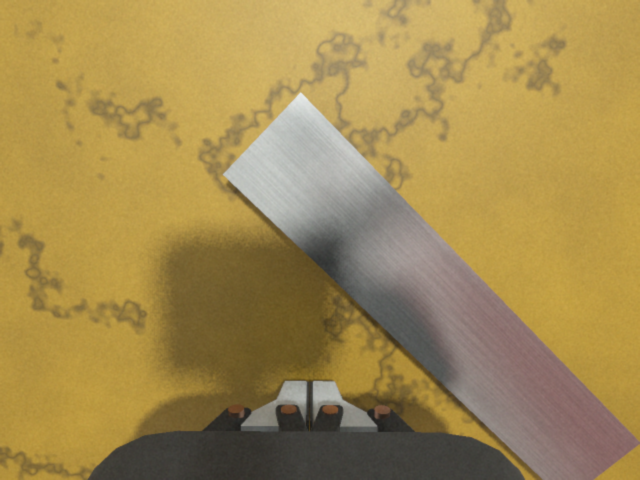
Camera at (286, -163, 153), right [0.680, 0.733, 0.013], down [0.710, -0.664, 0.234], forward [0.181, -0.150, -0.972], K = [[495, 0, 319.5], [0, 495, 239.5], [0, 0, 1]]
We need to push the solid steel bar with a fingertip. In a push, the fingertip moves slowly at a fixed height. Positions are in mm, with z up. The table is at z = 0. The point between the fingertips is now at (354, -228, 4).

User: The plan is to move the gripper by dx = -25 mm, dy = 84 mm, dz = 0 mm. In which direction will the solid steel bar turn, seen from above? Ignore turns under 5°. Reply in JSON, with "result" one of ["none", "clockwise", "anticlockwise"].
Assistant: {"result": "clockwise"}

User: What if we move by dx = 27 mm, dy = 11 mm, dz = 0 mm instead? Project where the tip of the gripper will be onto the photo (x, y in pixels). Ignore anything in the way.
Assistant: (386, 440)

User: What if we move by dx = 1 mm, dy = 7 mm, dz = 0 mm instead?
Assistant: (327, 397)
